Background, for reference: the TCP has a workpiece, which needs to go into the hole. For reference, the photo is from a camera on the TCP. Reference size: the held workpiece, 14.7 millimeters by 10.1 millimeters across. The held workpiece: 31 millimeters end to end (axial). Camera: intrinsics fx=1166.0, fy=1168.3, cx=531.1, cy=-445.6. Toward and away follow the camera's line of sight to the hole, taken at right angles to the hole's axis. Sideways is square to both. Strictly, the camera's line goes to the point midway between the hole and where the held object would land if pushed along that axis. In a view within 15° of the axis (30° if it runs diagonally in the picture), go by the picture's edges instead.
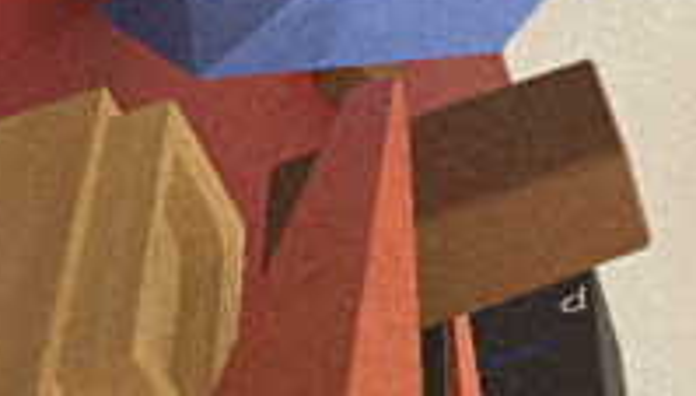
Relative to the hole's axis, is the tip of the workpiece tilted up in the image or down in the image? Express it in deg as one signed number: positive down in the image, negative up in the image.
1.0
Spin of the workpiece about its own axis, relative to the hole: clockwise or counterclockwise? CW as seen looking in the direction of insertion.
clockwise
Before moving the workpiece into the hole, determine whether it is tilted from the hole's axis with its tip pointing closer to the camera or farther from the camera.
closer
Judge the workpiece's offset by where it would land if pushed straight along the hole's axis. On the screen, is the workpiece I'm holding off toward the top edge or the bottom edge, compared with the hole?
bottom
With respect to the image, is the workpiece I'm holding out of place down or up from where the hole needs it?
down
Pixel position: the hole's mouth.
(199, 279)
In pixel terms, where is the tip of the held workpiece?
(281, 265)
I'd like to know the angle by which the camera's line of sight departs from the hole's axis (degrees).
69.7
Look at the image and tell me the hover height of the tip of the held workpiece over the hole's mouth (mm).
7.5
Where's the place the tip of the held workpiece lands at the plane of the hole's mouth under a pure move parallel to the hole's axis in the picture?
(198, 292)
